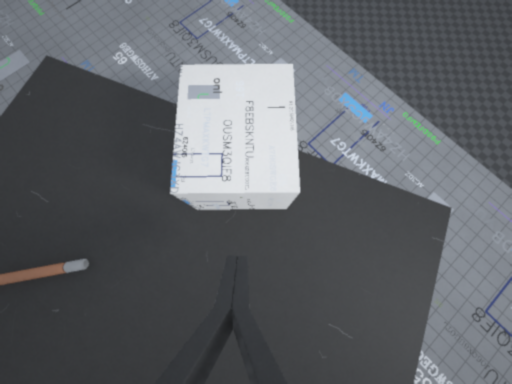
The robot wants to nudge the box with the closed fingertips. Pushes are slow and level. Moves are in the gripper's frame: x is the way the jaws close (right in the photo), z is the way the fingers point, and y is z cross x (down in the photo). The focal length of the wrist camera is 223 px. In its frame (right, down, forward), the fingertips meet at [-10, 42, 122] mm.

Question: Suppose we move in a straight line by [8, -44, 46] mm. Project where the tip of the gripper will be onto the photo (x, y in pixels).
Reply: [255, 159]

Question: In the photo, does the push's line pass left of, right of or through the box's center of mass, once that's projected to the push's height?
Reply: Right of it

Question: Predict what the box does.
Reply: It slides, and turns counterclockwise by about 5° (seen from above).
